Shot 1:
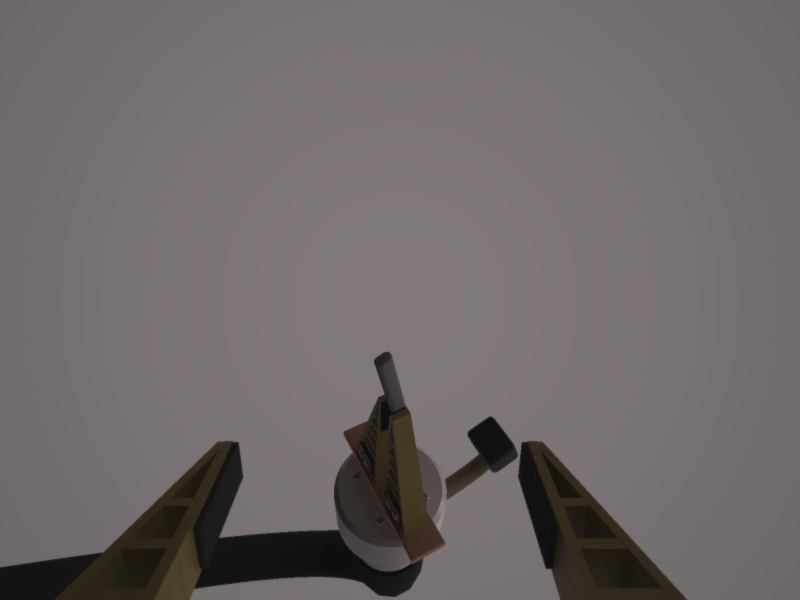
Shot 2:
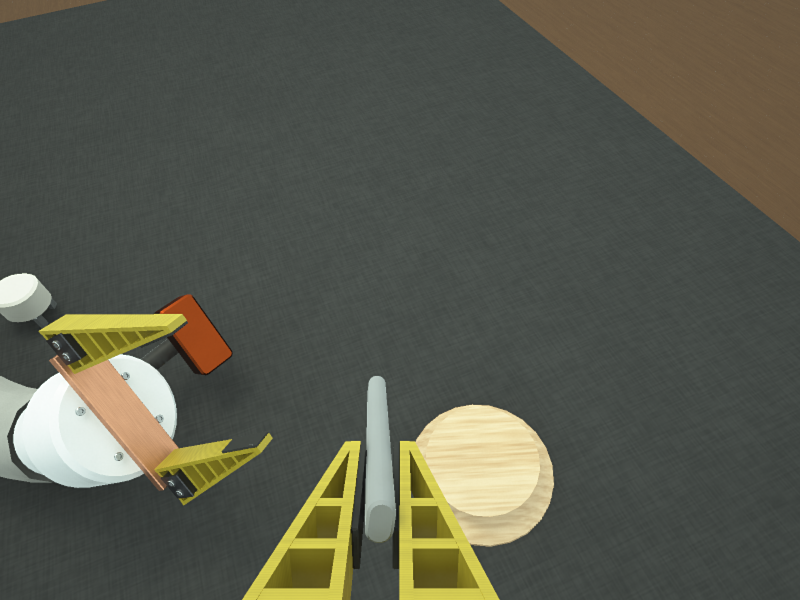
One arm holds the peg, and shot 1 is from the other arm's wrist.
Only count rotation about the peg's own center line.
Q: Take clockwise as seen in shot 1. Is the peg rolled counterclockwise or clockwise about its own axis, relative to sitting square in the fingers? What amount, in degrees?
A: 8 degrees counterclockwise
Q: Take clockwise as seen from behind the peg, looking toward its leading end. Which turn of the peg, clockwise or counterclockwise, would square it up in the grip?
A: counterclockwise
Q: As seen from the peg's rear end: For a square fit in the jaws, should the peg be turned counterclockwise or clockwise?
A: counterclockwise
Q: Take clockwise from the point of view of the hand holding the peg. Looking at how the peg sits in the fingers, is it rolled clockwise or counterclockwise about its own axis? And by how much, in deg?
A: 8 degrees clockwise
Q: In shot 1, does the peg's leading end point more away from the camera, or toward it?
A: toward
